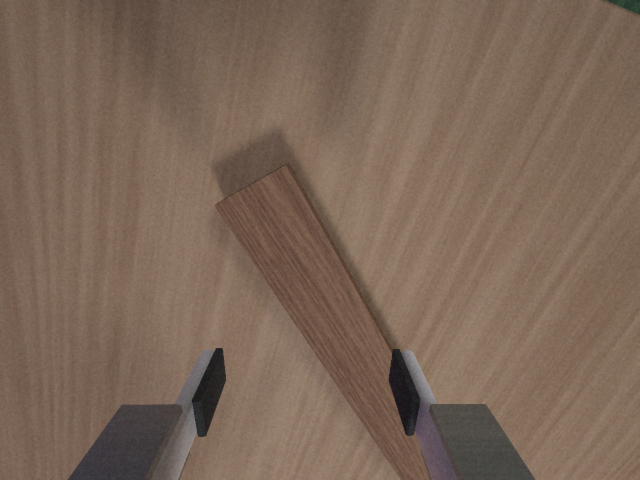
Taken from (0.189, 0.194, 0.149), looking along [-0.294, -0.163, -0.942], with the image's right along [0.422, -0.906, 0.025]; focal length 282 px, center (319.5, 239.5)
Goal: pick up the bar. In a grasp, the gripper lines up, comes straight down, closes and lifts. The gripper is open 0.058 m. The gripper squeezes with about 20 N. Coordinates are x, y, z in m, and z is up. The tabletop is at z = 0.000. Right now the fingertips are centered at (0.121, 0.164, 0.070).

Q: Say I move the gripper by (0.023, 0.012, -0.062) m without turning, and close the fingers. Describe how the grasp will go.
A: A finger hits the bar on the way in.

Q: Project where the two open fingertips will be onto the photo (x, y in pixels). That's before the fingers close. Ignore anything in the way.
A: (251, 235) and (361, 237)

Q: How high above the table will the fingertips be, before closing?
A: 0.008 m
